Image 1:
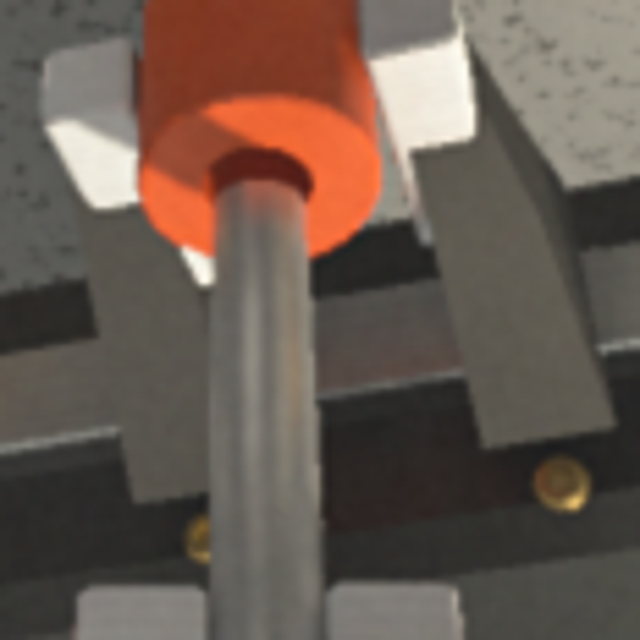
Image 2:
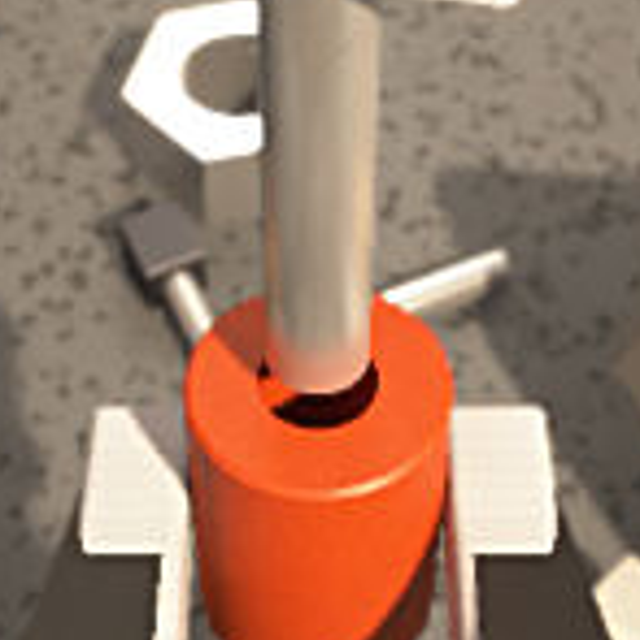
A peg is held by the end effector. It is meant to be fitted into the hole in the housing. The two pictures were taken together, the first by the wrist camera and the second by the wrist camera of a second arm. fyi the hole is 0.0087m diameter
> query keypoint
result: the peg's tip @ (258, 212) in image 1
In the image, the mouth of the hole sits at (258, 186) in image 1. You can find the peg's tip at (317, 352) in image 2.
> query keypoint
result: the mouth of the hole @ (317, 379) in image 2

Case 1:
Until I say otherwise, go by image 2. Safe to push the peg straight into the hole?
Yes. It's lined up and straight, so slide it straight in.
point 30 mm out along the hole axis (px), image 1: (265, 514)
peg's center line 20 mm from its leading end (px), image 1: (263, 425)
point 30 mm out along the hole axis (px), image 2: (317, 42)
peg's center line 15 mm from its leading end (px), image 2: (317, 195)
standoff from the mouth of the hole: 2.9 mm
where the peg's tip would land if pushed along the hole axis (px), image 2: (317, 379)
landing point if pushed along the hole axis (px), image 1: (258, 186)
